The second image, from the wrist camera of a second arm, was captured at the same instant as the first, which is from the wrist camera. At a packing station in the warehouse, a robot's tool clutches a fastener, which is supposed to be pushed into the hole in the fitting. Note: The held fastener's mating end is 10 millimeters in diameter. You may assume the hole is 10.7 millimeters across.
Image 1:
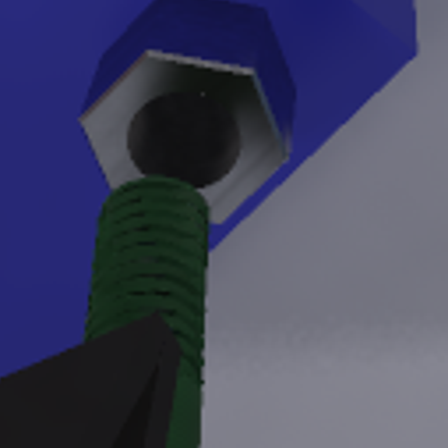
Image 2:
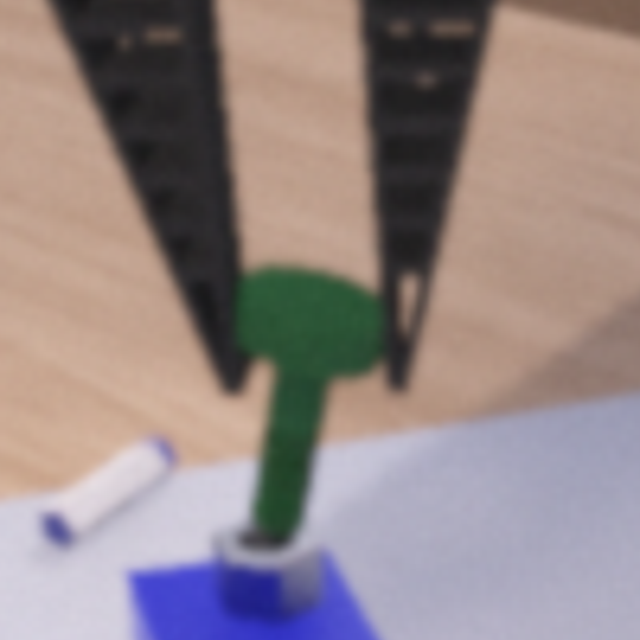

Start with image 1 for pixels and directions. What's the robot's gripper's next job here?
Tilt the fastener's back end 7° to the left and 9° toward the viewer, pivoting on its tip. Move the fastener 1.1 mm to the right and 4.1 mm toward the viewer. Then guide it straight in.
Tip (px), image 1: [155, 212]
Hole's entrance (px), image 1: [184, 141]
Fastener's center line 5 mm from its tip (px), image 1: [151, 259]
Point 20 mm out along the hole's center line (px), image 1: [147, 299]
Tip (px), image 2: [276, 521]
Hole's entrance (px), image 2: [266, 539]
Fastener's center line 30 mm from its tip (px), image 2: [306, 353]
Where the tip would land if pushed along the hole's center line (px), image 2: [277, 549]
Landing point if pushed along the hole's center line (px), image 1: [164, 175]
